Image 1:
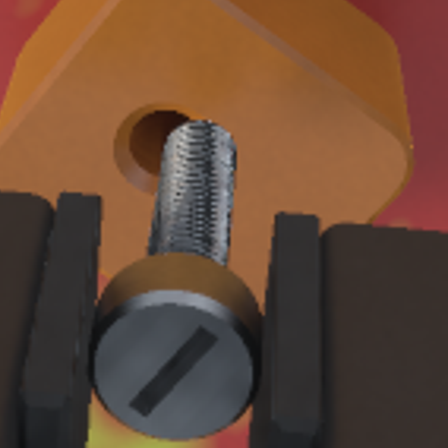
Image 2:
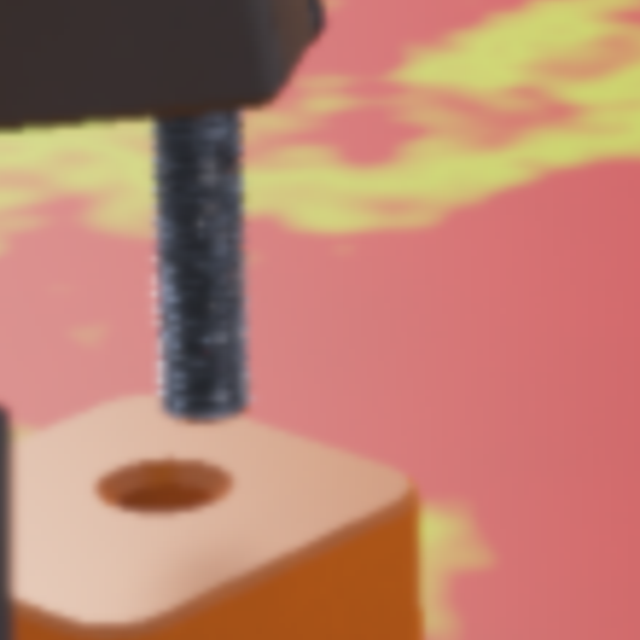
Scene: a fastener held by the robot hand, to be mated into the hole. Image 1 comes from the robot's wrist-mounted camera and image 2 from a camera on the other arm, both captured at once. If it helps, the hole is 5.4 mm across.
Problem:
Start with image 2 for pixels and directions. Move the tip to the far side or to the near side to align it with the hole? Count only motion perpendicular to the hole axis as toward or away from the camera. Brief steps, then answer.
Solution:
Image 2: tip at [205, 408], hole at [164, 485]
Image 1: tip at [200, 151], hole at [165, 150]
Let g be the gap along the axis, d the offset away from image 2's camera, and s the offset to the right in image 2
s ≈ 2.3 mm
In image 2 it looks 3.9 mm out along the axis: 0.92 g + 0.4 d = 3.9
In image 1 it looks 2.3 mm across the axis (right is positive): -0.97 d - 0.25 s = 2.3
Solving: g = 5.5 mm, d = -3.0 mm
Answer: Far side
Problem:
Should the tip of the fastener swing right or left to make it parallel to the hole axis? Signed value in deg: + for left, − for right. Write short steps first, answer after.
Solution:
Tip at [205, 408]
10 mm back along its center line: [199, 227]
If it were straight, that would be at [198, 229]
The difference has a component of 1.9 px right
At about 19.42 px/mm, that's 1.9 / 19.42 = 0.1 mm
Its rear end leans asin(0.1 / 10) = 1° that way, so its tip points left
Answer: -1
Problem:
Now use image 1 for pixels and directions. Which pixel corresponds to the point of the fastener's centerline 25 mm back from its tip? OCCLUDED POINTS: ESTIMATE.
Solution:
[176, 347]
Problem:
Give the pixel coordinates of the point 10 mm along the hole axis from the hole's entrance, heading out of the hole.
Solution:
[157, 216]
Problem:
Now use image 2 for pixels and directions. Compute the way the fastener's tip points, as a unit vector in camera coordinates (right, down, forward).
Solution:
[0.01, 0.95, 0.31]
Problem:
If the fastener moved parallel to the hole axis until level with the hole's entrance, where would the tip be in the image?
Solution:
[209, 506]
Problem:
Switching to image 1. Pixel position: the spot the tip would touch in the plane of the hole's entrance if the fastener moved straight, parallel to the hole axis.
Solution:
[203, 116]
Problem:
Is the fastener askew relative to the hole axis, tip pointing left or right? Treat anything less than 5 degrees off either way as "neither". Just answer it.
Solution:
neither
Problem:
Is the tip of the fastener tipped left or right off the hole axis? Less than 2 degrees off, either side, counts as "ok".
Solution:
ok
